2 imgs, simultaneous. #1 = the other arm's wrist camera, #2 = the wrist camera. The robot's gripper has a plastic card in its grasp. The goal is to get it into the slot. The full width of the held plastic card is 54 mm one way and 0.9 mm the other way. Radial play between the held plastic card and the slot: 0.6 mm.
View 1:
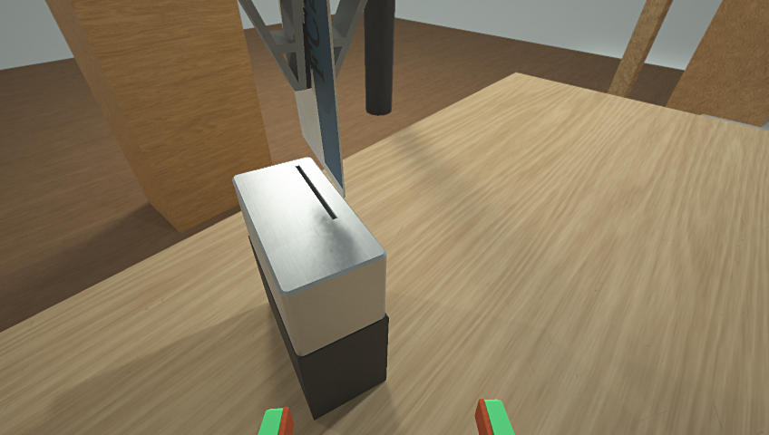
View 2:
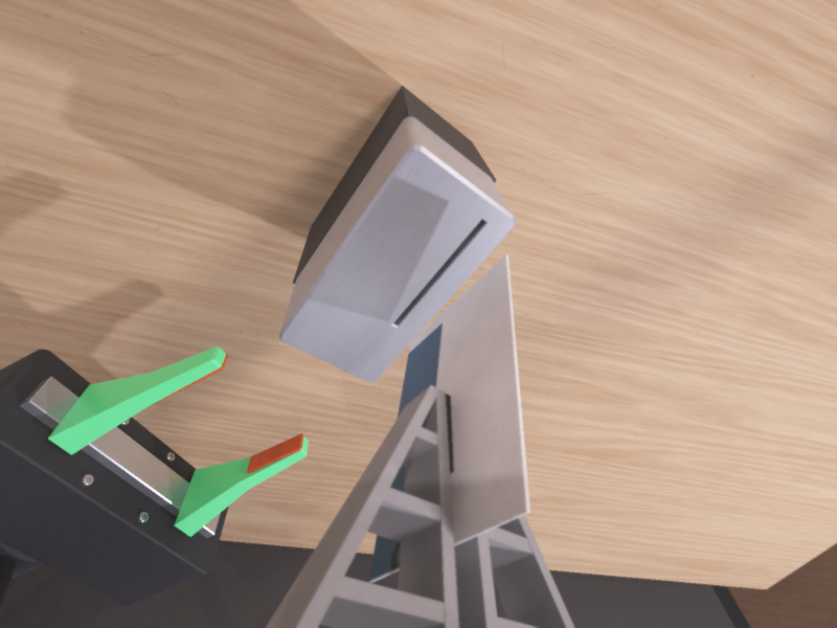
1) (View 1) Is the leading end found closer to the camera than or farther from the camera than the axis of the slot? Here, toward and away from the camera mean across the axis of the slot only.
farther
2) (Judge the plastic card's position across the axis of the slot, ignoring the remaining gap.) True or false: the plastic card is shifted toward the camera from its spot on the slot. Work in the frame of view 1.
False
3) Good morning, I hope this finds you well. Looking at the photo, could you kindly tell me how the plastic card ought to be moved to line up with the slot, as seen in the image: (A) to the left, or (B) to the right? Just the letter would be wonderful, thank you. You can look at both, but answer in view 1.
A
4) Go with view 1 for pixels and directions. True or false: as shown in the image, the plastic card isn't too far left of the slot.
True
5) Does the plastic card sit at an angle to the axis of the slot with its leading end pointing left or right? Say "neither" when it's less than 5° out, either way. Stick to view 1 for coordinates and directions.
neither
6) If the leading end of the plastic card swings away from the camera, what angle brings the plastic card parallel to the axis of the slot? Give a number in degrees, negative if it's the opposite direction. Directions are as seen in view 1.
-11
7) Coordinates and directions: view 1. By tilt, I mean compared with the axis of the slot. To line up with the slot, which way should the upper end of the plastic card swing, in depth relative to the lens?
Away from the lens
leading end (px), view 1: [322, 164]
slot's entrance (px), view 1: [314, 189]
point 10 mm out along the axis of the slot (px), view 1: [312, 173]
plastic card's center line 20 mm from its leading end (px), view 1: [317, 132]
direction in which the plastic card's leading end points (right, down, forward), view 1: [-0.03, 0.64, 0.77]
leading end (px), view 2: [454, 303]
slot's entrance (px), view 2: [436, 277]
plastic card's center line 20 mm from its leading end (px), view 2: [451, 341]
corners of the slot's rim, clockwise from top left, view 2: [481, 220], [486, 223], [397, 326], [393, 324]
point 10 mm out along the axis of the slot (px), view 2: [439, 291]
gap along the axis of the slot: 13.5 mm
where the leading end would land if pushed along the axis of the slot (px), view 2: [450, 283]
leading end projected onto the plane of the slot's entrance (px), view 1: [324, 185]
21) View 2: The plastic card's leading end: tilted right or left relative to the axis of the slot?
right
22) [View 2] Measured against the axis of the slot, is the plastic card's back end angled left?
yes
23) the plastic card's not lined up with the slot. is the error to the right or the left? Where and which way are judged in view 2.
to the right
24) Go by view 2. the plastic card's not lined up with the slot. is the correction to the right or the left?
to the left
